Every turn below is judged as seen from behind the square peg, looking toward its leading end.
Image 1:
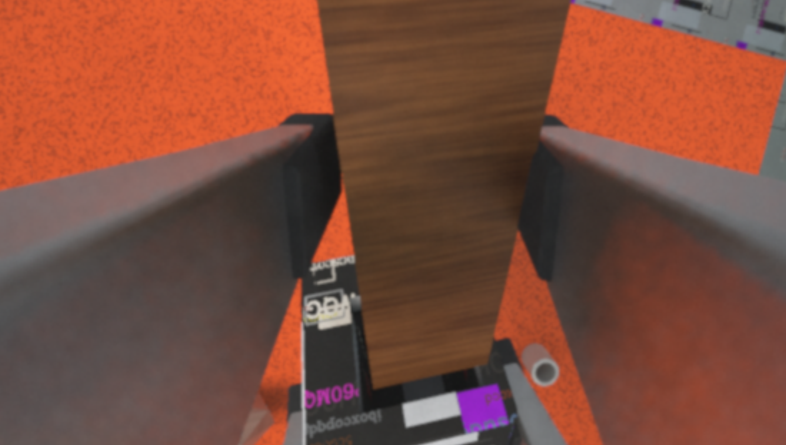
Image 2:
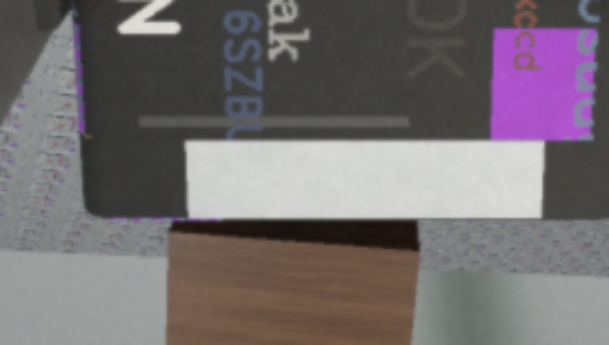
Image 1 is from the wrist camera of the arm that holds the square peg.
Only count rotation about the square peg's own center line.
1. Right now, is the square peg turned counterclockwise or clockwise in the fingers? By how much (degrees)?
13 degrees counterclockwise

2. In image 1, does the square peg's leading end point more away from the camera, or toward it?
away

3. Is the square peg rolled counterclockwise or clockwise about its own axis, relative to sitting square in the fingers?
counterclockwise
